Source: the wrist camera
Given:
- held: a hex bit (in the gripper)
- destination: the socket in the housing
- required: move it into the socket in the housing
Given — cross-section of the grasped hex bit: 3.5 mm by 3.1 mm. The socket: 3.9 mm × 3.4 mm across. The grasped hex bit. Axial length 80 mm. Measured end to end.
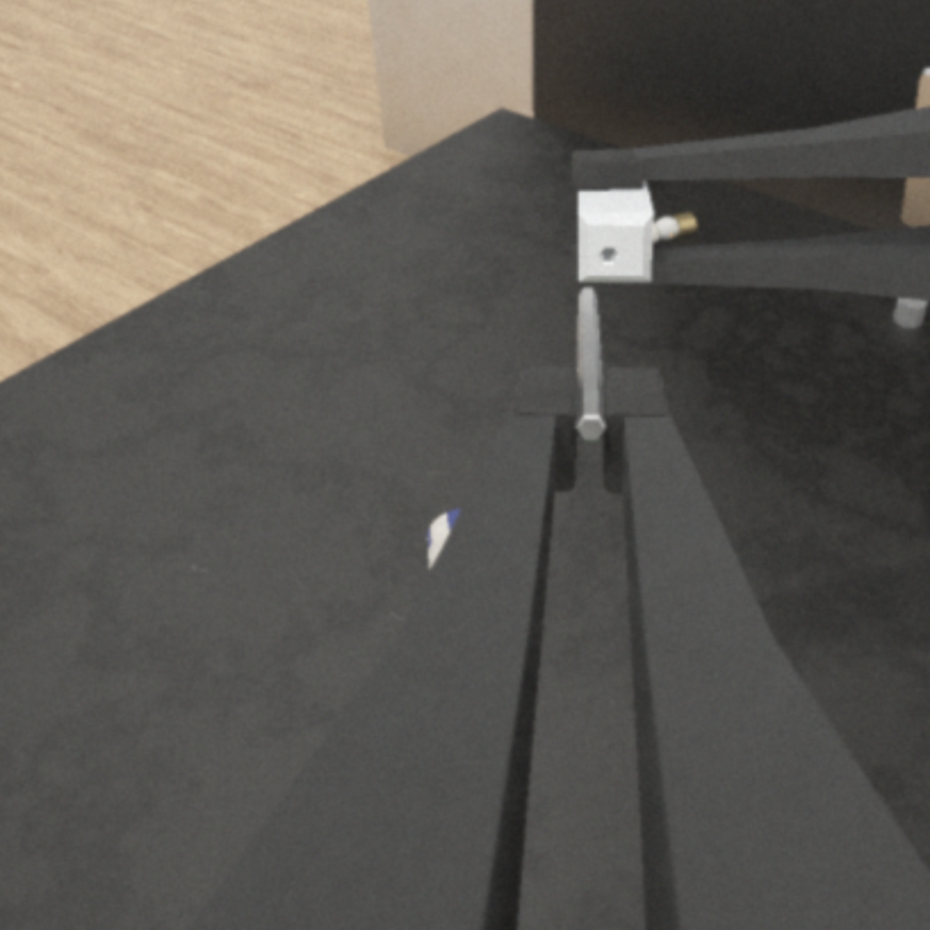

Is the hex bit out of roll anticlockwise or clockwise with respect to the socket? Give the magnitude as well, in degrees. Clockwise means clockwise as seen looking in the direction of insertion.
Unclear from this view: probably between 11 degrees clockwise and 26 degrees anticlockwise. A closer look or another angle would help.
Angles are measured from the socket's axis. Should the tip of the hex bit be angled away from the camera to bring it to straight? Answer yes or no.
no
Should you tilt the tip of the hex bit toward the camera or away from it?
toward
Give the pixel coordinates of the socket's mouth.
(608, 255)
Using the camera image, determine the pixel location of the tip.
(587, 295)
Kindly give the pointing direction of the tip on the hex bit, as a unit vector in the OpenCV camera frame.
[-0.05, -0.21, 0.98]
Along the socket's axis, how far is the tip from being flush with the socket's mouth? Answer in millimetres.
24.1 mm
